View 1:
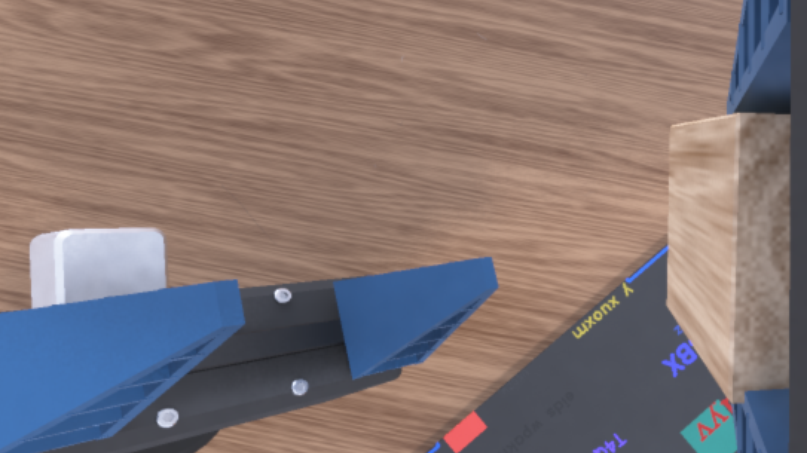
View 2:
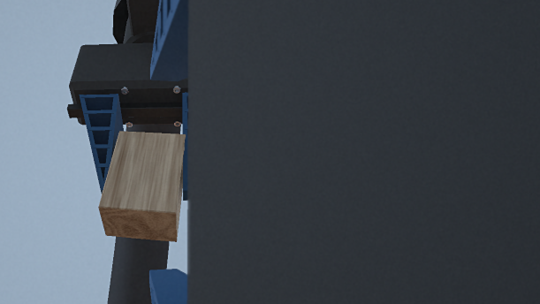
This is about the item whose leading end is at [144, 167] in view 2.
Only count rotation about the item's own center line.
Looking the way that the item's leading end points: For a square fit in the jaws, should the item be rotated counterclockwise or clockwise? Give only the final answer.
clockwise
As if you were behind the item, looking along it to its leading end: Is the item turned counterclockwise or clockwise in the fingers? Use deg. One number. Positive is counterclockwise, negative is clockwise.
5
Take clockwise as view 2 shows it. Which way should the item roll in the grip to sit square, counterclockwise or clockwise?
counterclockwise
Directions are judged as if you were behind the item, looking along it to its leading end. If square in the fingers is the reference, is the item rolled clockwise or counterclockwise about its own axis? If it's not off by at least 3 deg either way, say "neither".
counterclockwise
